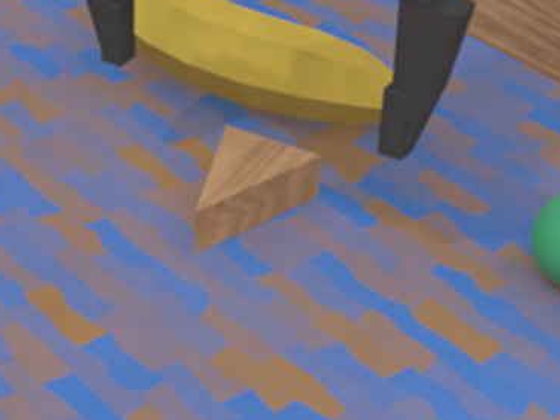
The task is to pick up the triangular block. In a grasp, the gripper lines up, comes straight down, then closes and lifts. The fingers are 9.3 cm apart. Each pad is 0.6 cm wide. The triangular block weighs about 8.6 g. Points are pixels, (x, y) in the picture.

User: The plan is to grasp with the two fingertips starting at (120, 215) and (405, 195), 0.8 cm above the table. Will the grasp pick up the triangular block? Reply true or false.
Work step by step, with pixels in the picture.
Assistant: Way in: clear.
The fingers overlap it by 0.8 cm from their tips.
Width at the pads: 1.9 cm
Once gripped, the pads press on it about 20° from head-on.
Weight: about 8.6 g
Center of mass: (247, 183), 1.4 cm horizontally from the middle of where it's gripped
The pads can hold that.
Answer: true
